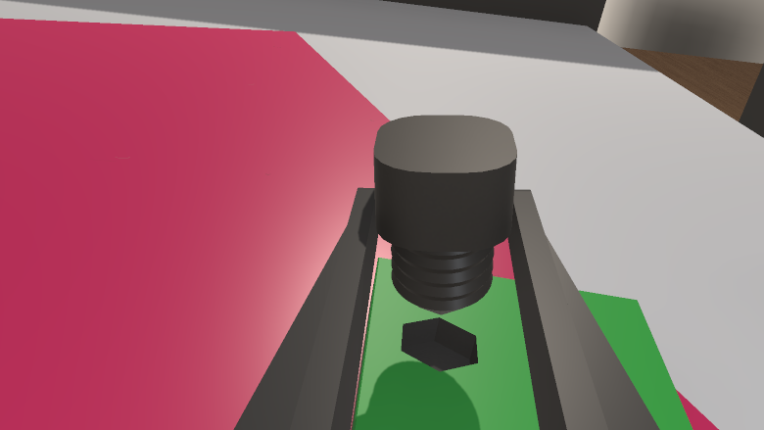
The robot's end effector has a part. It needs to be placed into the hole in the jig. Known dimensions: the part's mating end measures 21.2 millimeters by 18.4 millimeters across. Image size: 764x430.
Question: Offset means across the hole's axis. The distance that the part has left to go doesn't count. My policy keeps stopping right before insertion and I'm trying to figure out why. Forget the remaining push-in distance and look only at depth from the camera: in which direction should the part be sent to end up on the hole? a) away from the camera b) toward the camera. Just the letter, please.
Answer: b
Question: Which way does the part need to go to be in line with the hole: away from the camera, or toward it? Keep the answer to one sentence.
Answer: It needs to go toward the camera.
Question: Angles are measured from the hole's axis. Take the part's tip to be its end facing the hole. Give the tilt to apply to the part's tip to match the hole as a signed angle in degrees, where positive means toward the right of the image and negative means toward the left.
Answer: -10°
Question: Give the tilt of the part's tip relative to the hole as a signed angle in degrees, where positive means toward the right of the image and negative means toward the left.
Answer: +10°
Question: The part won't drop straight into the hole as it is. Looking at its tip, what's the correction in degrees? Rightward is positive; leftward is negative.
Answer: -10°
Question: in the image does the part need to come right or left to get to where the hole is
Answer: right
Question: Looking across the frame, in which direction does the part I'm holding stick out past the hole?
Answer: To the left.
